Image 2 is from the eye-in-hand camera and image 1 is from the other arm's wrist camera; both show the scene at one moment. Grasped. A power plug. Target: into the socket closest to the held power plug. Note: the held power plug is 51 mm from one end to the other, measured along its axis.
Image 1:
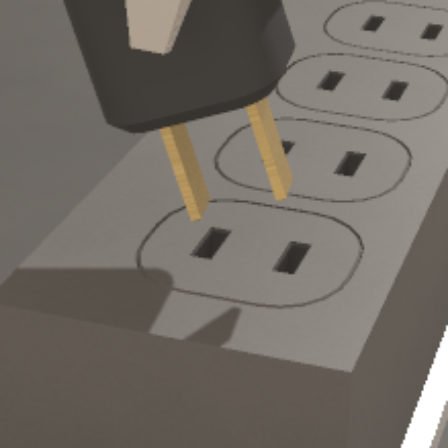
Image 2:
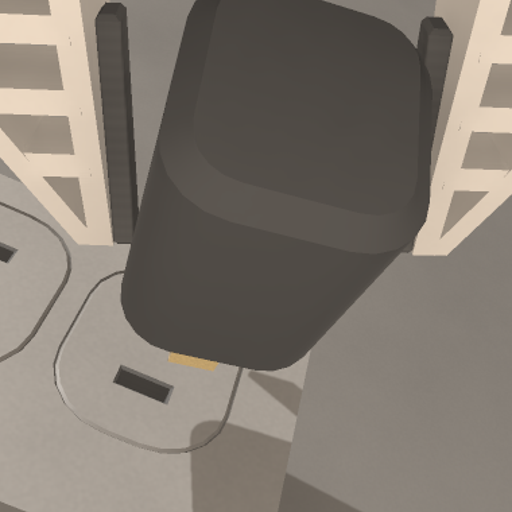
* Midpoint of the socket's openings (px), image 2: (157, 352)
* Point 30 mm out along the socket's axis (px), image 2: (225, 205)

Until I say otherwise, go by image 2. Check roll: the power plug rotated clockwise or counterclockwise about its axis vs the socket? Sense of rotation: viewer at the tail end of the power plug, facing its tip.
Counterclockwise

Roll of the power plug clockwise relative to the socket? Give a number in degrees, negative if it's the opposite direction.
-11
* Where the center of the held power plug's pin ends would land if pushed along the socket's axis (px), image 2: (177, 361)

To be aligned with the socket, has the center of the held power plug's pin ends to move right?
No

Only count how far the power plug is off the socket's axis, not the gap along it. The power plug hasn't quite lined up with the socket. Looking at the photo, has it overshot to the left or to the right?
It has overshot to the right.
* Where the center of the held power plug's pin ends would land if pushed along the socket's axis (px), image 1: (242, 261)
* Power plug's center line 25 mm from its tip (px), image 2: (241, 236)
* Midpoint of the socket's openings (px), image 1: (251, 250)

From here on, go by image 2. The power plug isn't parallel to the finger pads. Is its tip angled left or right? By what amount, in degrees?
Left, 13°
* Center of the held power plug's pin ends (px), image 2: (198, 319)
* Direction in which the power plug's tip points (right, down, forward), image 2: [-0.27, 0.44, 0.86]
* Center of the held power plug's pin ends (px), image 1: (243, 202)
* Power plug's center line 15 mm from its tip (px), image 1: (211, 107)

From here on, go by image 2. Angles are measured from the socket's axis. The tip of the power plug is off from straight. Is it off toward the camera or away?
away

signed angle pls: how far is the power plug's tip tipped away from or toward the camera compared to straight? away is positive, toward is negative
+20°
